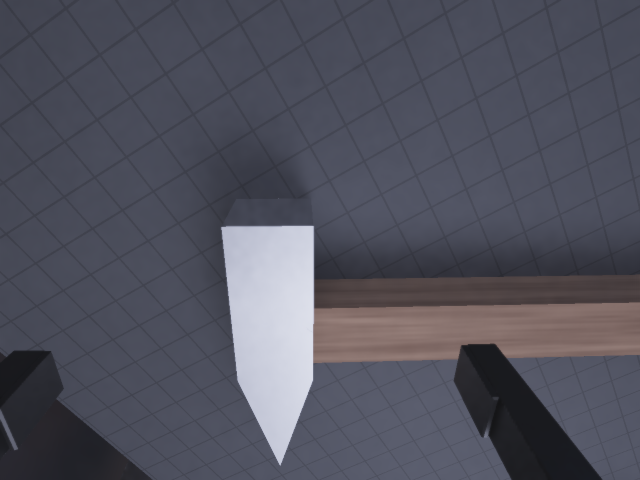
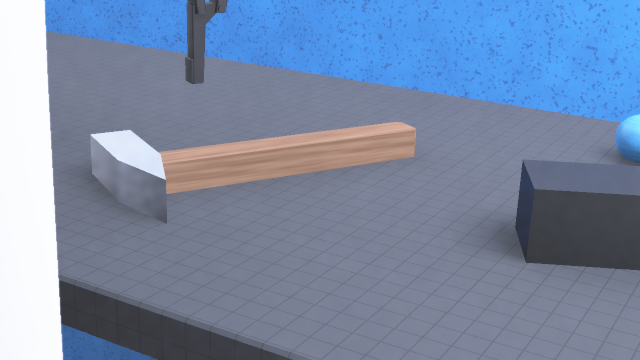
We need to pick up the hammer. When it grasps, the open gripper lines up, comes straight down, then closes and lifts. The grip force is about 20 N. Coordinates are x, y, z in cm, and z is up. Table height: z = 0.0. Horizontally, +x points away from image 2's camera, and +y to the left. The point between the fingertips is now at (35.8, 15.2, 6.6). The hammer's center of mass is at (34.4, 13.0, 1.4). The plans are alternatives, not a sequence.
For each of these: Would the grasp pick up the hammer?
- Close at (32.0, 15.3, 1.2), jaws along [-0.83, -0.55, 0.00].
No
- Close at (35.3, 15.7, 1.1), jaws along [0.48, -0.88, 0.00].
Yes
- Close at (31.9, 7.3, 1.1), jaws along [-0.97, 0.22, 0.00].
No
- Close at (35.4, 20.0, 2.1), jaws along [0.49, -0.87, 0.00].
No
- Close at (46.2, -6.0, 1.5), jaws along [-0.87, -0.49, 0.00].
No
